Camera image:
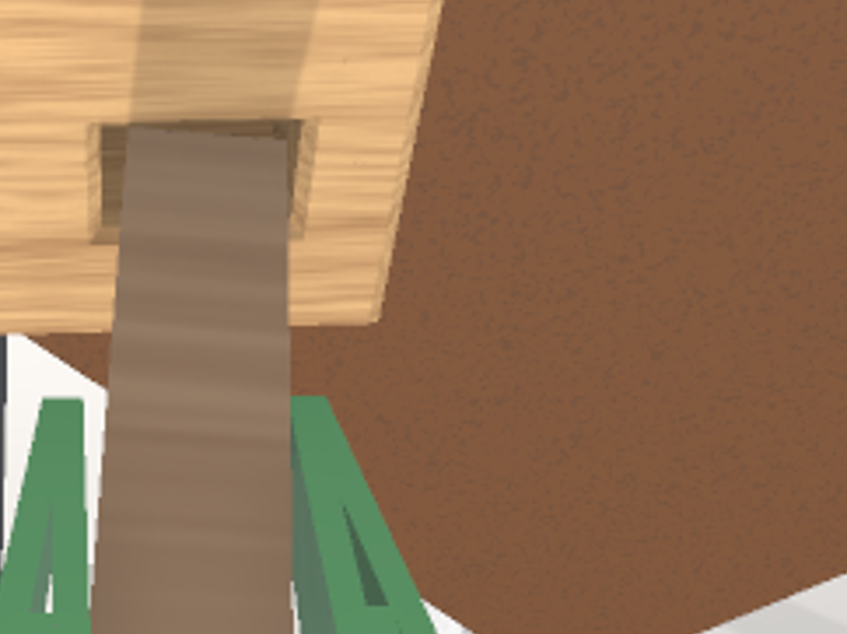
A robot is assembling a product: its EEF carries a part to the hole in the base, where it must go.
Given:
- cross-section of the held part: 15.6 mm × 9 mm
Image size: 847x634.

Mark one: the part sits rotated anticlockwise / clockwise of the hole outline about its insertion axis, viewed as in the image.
clockwise
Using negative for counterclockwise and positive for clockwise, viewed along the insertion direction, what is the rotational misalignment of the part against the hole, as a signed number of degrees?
+2.7°
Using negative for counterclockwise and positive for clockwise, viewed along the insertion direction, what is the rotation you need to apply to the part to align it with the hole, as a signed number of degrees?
-2.7°
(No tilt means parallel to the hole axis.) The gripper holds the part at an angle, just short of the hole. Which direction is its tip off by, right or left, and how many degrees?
Right, 7.0 degrees
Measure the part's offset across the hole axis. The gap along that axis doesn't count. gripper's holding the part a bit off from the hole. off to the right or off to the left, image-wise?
to the right
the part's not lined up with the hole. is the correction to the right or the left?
to the left
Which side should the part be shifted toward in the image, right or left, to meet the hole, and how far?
Left, 0.7 mm
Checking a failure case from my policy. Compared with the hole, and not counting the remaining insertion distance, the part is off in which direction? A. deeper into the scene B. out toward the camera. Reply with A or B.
B
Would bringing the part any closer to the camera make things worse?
Yes
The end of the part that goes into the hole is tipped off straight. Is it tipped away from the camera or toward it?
toward
